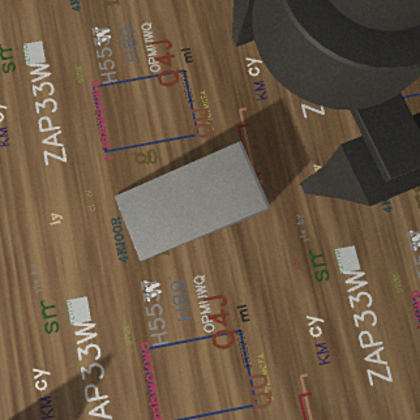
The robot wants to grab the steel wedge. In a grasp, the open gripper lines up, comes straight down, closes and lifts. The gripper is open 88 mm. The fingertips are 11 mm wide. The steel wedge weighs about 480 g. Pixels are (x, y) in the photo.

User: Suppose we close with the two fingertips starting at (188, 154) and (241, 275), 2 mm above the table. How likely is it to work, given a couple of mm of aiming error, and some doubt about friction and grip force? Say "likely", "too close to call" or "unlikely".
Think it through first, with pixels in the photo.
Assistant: Way in: clear.
The fingers overlap it by 18 mm from their tips.
Width at the pads: 46 mm
Once gripped, the pads press on it head-on.
Weight: about 480 g
Center of mass: (205, 196), 2 mm horizontally from the middle of where it's gripped
The pads can hold that.
Answer: likely
